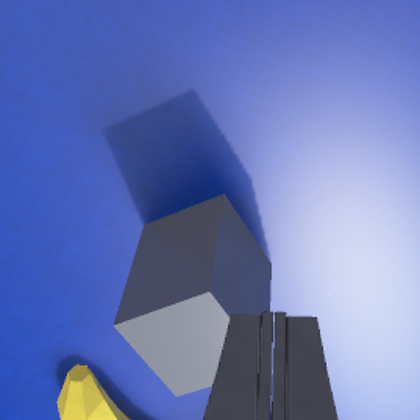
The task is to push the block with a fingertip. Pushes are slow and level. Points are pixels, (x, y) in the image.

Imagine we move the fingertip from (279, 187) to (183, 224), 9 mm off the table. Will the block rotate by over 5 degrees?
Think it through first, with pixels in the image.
In the image, it goes mostly left.
The center of mass is at (201, 291). Projected to the push's height, it's at (206, 261).
The push's line passes above the center of mass.
Pushing left, above the center of mass, turns it counterclockwise.
Answer: Yes.
